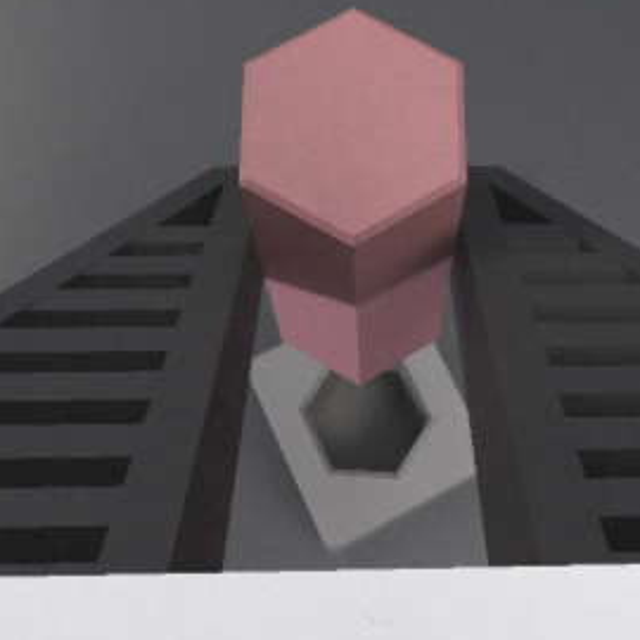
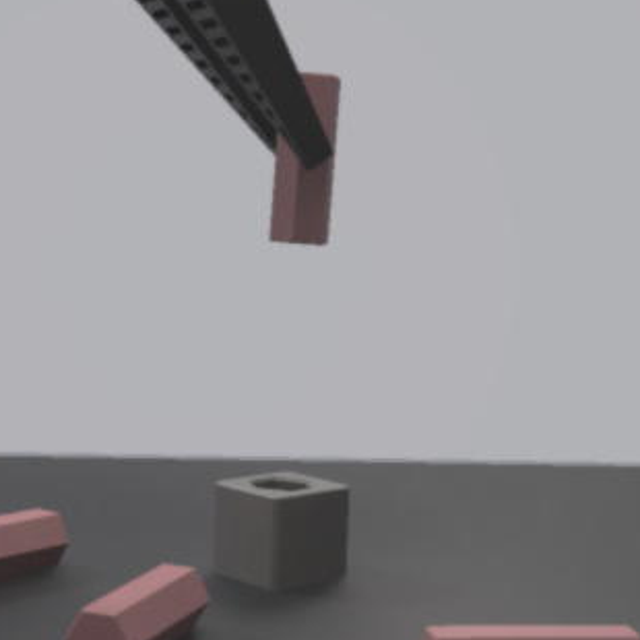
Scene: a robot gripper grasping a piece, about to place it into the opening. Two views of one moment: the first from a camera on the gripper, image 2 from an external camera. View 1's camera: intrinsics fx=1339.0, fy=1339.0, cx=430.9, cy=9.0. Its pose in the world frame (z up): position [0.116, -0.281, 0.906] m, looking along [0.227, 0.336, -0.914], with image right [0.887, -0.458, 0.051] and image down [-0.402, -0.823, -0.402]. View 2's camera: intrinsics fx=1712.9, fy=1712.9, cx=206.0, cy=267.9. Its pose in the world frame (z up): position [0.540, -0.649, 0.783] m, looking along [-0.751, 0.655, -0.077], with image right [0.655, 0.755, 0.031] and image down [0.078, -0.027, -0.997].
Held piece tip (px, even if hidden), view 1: (360, 297)
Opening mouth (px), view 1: (368, 412)
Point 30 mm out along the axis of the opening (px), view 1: (370, 387)
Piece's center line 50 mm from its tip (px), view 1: (354, 146)
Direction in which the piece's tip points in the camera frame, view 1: [-0.04, 0.45, 0.89]
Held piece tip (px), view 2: (298, 243)
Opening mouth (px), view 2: (282, 484)
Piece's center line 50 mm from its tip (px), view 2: (310, 92)
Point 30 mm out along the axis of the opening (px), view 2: (285, 395)
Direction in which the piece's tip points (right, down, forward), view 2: [-0.07, 1.00, 0.05]
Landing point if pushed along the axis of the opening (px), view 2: (290, 482)
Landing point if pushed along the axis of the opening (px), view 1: (358, 393)
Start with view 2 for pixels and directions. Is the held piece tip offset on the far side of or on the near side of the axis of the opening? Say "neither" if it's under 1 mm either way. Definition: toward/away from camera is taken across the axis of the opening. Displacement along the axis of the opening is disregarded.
Far side
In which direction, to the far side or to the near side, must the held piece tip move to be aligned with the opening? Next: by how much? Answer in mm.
Near side, 2.5 mm
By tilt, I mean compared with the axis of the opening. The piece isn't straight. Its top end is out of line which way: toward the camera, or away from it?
away
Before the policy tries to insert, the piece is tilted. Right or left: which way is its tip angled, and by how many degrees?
Left, 2 degrees
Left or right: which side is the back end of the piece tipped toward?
Right
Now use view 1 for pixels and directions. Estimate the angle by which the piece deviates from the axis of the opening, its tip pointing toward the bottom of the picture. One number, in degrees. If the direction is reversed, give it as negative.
3
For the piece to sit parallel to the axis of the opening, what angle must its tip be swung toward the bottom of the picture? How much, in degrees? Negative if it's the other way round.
-3
